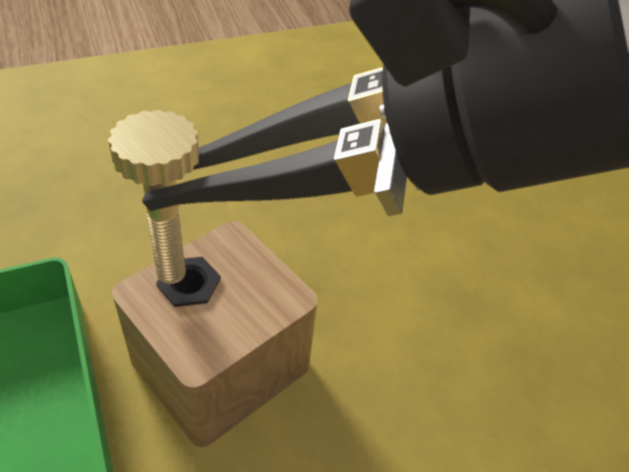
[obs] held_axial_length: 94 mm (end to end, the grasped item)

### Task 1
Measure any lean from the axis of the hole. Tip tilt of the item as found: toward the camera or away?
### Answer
As found, the tip is tilted 2° toward the camera.
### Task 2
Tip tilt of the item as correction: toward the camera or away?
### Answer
As correction, the tip should be tilted 2° away from the camera.
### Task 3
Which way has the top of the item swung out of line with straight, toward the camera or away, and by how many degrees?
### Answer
Away from the camera, 2°
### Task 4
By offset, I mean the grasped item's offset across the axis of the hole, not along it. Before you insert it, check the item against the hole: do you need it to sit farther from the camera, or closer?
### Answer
Farther
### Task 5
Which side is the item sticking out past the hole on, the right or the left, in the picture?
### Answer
left
